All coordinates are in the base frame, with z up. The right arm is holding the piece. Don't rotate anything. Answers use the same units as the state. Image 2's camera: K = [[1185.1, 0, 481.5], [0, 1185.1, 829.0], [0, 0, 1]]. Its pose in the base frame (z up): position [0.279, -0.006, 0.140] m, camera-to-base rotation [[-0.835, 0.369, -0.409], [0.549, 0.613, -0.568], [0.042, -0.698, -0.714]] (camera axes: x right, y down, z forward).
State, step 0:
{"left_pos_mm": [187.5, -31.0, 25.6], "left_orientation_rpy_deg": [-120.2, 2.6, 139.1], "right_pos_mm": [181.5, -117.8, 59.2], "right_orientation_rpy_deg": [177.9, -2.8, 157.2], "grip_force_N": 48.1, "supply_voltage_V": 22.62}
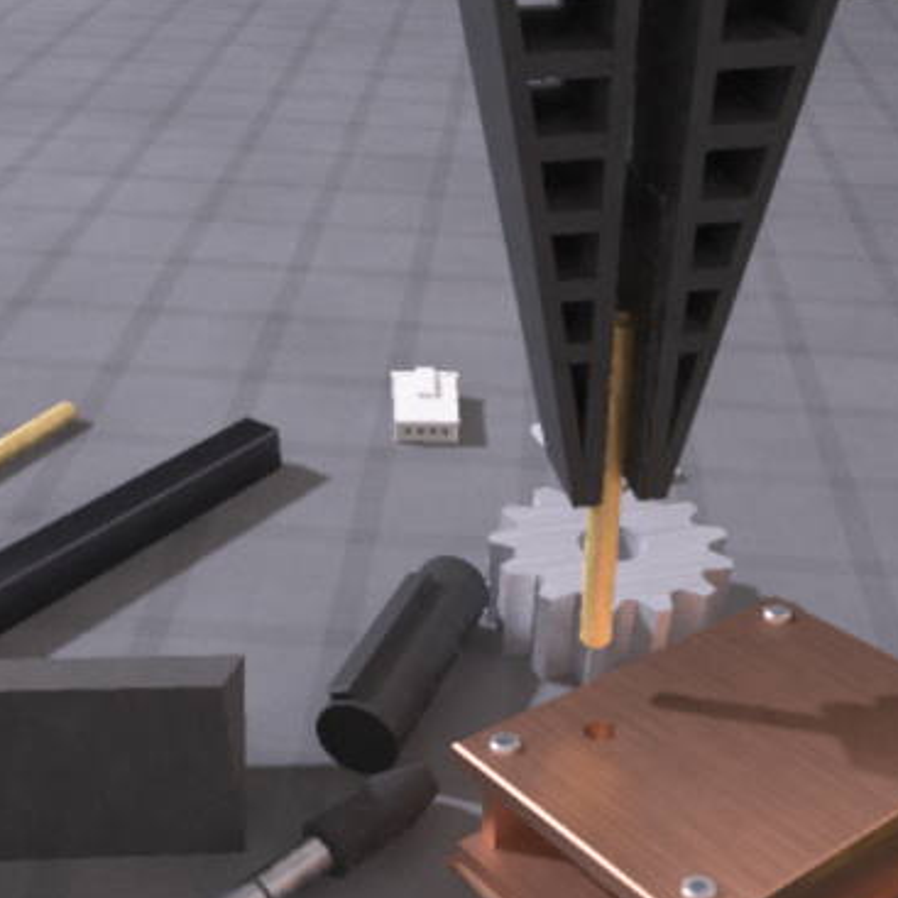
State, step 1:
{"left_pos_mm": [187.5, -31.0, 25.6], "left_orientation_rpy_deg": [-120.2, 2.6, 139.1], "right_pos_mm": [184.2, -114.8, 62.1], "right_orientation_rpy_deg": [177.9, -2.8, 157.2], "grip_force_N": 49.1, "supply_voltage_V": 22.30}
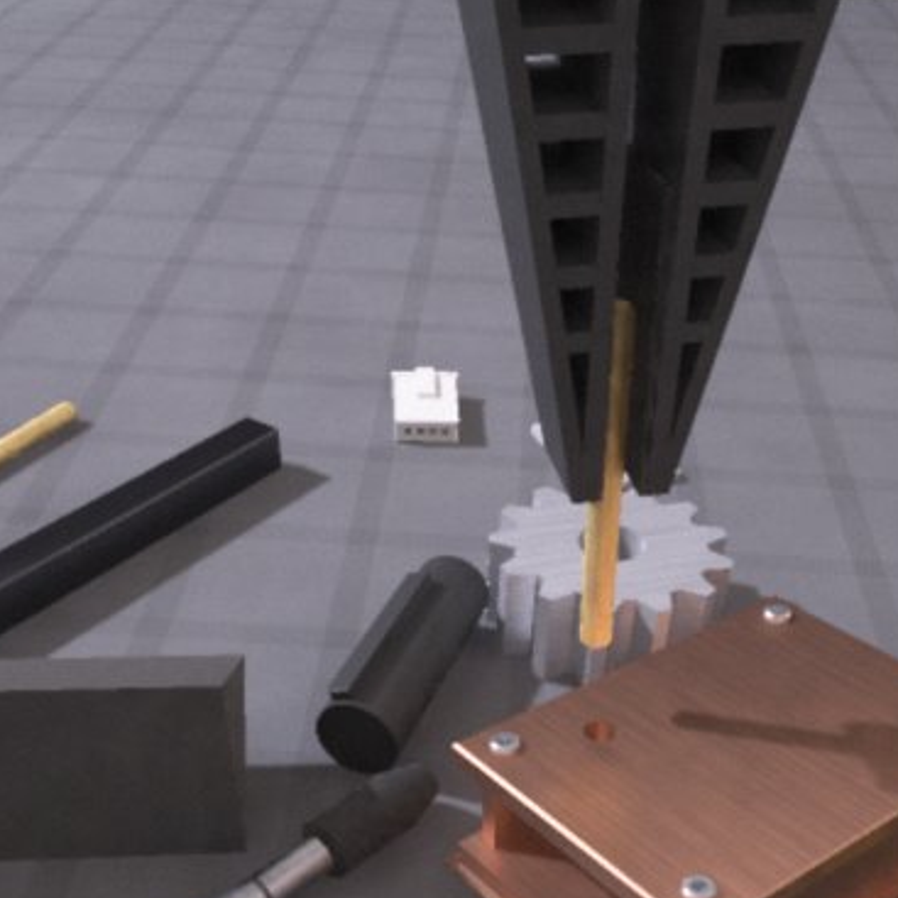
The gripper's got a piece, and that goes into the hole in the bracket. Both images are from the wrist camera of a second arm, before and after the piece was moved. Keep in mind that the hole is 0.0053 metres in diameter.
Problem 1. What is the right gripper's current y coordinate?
-114.8
